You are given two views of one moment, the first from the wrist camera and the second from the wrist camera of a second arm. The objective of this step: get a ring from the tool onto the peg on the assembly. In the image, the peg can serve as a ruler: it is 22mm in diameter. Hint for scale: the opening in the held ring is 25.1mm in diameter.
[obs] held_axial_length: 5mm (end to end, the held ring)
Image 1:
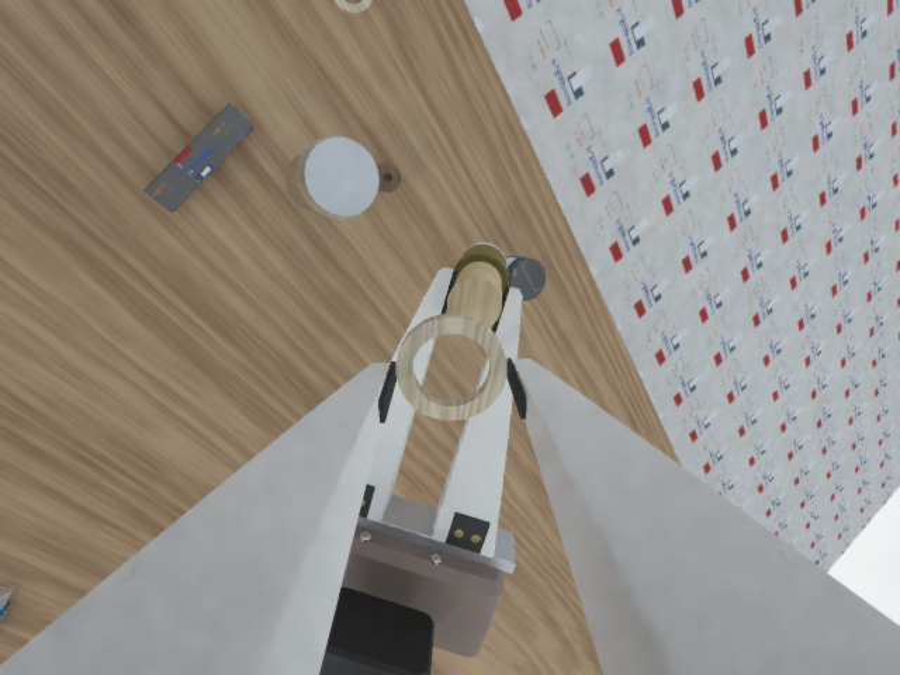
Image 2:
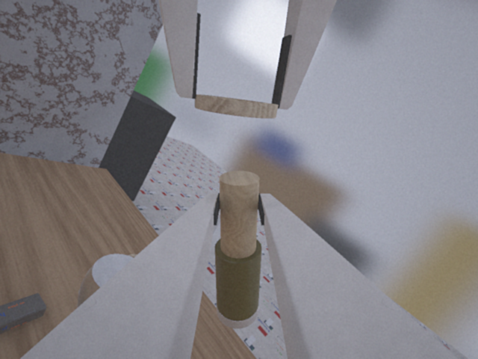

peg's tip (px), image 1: [474, 305]
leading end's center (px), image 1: [451, 364]
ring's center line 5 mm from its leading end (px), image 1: [451, 370]
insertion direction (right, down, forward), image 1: [0.11, -0.31, 0.95]
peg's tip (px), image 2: [239, 177]
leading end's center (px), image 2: [235, 112]
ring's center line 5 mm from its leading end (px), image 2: [236, 100]
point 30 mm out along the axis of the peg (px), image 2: [240, 121]
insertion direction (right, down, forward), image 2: [-0.01, 0.93, 0.38]
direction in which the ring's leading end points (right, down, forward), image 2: [-0.12, 0.93, 0.35]
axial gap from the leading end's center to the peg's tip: 35.8 mm
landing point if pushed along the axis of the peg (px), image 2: [235, 187]
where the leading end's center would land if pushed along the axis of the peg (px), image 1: [460, 332]

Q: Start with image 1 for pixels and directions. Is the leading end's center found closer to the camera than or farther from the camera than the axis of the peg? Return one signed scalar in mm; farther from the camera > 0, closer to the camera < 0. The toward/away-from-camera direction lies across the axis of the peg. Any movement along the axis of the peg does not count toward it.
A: 12.7

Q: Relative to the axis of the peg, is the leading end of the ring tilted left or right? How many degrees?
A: left, 6 degrees

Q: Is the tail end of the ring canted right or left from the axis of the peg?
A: right

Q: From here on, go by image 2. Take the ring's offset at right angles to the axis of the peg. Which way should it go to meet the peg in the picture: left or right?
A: Right

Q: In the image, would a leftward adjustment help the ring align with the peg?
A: No
